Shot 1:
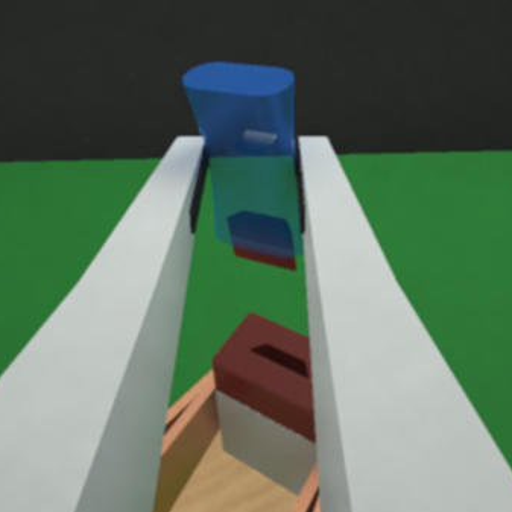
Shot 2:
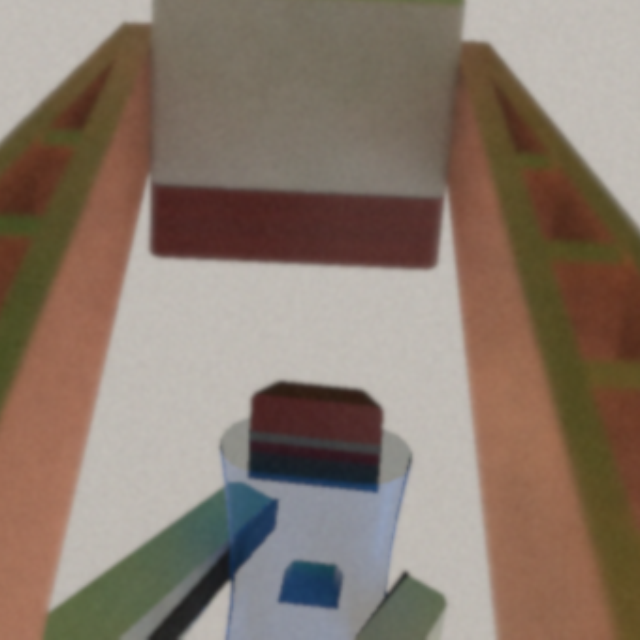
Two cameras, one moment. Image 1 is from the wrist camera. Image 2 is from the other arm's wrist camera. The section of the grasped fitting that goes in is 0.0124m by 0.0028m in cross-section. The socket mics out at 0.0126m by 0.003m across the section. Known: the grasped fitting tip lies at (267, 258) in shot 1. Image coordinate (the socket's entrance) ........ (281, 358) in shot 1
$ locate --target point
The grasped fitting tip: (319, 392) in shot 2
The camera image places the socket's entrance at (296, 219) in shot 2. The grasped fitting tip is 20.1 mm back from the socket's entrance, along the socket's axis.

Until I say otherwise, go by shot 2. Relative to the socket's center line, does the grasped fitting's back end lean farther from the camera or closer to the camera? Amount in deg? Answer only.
closer, 7 deg
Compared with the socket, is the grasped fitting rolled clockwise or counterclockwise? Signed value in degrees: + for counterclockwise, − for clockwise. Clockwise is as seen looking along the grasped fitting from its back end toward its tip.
7
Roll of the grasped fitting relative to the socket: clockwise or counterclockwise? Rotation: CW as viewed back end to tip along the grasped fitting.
counterclockwise
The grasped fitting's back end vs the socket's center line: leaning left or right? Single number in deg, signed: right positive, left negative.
1
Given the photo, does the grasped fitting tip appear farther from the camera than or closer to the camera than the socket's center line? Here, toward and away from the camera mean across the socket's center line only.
farther
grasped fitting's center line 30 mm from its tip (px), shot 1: (243, 117)
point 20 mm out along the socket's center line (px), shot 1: (276, 271)
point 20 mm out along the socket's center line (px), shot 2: (285, 405)
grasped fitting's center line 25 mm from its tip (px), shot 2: (306, 616)
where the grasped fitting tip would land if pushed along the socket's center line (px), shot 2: (332, 207)
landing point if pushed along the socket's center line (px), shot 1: (273, 343)
